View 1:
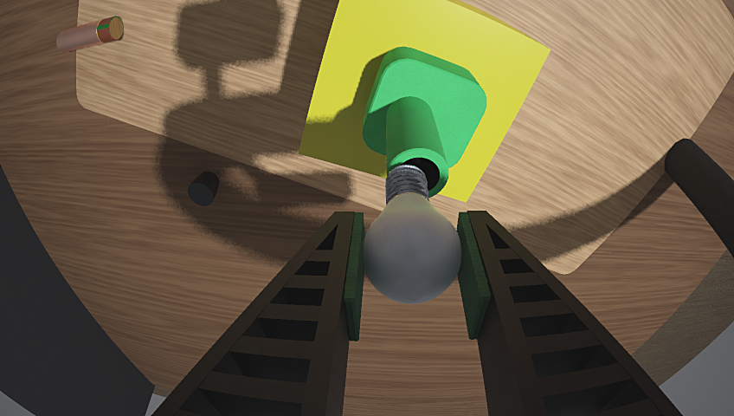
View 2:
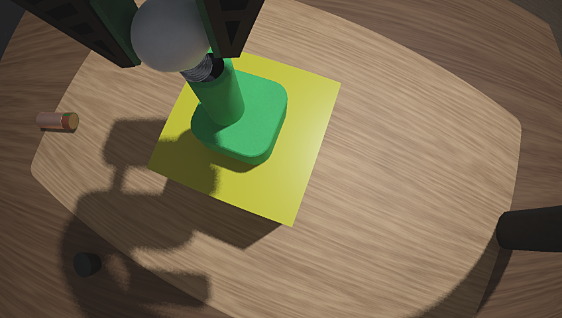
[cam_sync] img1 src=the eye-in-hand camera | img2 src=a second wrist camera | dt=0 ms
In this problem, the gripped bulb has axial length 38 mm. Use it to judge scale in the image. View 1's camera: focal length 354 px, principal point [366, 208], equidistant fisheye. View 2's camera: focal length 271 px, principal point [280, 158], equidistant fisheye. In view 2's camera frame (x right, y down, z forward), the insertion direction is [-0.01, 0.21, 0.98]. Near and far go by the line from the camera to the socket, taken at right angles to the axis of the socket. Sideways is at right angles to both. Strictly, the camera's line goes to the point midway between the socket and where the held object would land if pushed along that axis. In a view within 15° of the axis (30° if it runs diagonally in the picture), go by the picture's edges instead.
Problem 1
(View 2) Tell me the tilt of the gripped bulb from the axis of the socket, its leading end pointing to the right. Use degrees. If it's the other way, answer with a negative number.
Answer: 3
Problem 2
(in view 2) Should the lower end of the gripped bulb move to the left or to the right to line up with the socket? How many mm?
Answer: right, 3.4 mm
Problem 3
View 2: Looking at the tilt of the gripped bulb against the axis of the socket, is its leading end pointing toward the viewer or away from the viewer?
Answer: away
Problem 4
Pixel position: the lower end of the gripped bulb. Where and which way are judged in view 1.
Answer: [405, 179]
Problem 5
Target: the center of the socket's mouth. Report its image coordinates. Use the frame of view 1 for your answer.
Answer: [418, 176]
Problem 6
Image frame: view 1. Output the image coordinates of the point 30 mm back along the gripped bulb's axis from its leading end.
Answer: [412, 266]
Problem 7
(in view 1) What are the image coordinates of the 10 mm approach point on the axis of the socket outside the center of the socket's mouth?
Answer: [420, 197]
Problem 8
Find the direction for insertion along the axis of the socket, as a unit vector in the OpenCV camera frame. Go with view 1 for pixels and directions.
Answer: [0.04, -0.63, 0.78]
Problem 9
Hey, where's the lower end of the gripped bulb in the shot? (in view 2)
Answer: [197, 68]
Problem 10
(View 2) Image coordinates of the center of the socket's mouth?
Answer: [207, 67]
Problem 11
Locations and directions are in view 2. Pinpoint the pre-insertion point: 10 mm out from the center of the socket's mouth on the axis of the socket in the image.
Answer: [200, 51]
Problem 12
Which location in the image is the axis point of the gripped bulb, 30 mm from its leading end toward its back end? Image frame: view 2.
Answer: [168, 24]
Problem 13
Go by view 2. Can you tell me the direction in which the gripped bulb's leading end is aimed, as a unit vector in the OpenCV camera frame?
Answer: [-0.02, 0.09, 1.00]
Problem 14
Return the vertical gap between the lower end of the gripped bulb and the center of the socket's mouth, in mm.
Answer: 0.8 mm
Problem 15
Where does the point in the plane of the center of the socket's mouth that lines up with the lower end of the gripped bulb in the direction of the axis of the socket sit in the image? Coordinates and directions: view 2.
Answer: [197, 69]
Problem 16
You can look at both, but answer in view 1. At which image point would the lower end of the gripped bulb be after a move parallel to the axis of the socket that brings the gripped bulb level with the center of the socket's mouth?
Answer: [405, 178]
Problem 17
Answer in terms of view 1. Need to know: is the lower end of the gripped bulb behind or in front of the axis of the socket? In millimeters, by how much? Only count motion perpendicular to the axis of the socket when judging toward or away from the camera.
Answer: behind, 0.2 mm
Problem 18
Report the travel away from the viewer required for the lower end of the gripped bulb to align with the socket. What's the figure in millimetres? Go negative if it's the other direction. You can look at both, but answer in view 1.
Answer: -0.2
